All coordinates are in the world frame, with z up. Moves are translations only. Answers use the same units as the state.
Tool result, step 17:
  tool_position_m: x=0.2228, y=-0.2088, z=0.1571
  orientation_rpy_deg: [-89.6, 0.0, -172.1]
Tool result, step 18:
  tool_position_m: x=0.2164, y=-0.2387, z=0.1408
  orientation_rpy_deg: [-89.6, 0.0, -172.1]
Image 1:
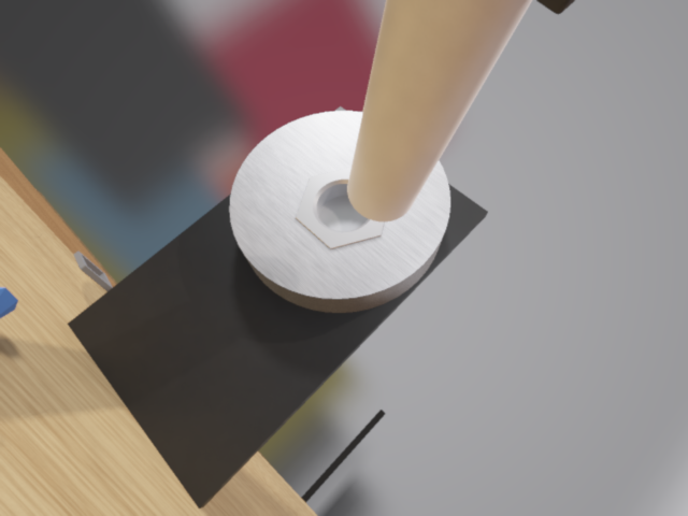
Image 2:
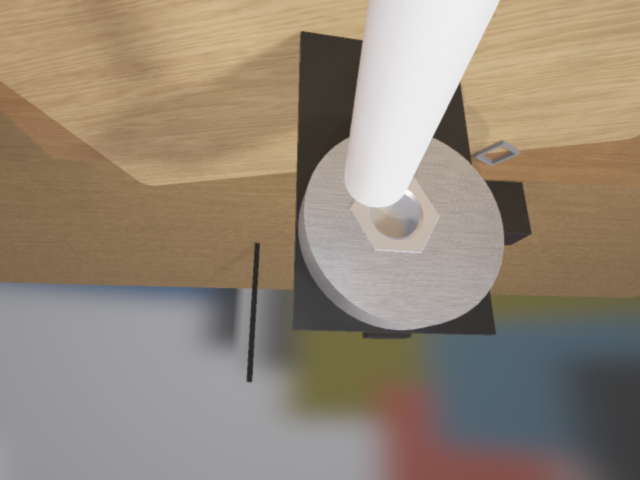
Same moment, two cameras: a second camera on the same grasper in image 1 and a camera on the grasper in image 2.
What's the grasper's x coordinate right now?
0.2164
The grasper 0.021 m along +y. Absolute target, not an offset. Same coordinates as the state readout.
x=0.2164, y=-0.2177, z=0.1408
